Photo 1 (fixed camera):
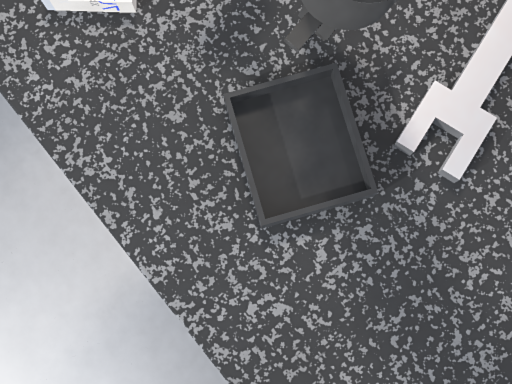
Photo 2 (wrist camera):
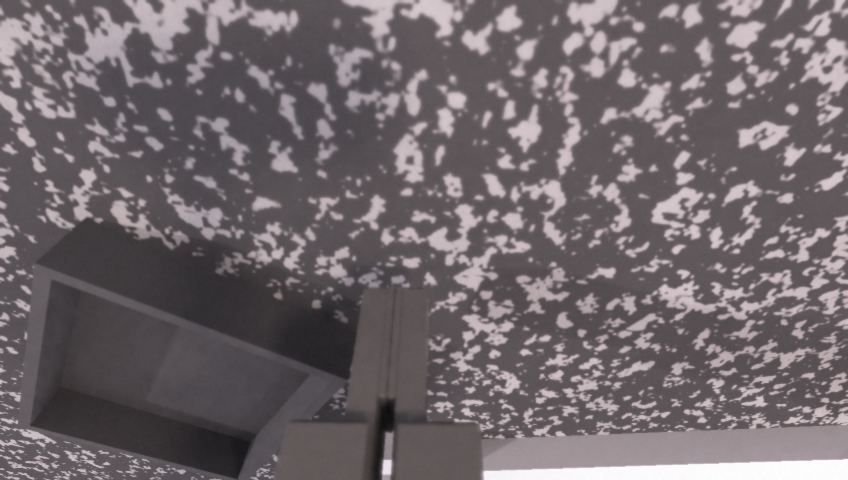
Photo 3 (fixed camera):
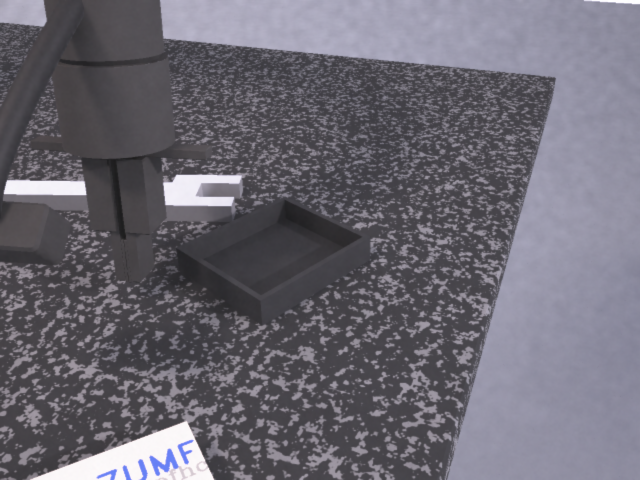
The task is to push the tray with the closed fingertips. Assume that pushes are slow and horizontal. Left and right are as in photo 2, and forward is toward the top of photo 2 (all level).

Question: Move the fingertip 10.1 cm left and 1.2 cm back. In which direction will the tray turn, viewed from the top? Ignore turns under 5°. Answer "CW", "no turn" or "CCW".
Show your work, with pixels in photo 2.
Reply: The push goes from (398, 309) to (71, 329).
In photo 2, it goes mostly left.
The center of mass is at (186, 372). Projected to the push's height, it's at (174, 394).
The push's line passes above the center of mass.
Pushing left, above the center of mass, turns it counterclockwise.
Answer: CCW
